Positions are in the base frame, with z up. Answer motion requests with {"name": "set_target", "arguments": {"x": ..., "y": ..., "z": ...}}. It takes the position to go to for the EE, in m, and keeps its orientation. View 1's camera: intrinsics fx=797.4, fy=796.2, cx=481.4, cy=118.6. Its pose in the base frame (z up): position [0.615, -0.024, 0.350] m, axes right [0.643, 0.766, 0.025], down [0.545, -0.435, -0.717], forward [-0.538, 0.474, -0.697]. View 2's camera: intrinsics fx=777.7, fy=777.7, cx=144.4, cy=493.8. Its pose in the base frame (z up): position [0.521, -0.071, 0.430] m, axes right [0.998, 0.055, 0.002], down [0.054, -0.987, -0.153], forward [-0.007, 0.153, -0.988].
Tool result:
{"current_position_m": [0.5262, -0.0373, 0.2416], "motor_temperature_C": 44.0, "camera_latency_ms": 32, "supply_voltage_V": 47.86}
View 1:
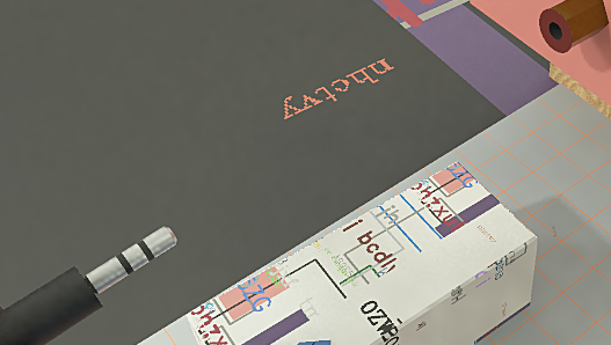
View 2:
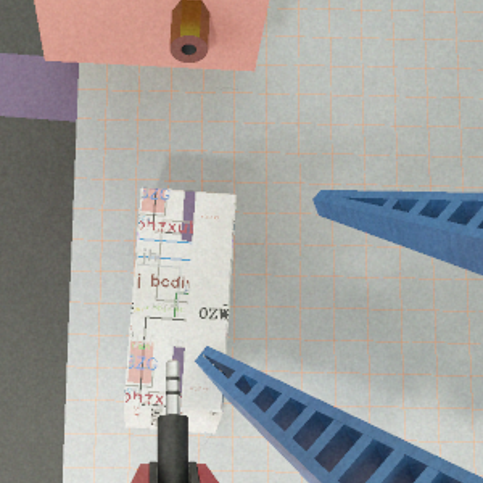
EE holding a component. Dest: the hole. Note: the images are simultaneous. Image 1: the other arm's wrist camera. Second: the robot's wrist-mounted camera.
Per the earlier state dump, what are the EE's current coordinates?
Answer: [0.5262, -0.0373, 0.2416]
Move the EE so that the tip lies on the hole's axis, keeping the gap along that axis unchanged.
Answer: {"name": "set_target", "arguments": {"x": 0.5263, "y": -0.0373, "z": 0.2416}}
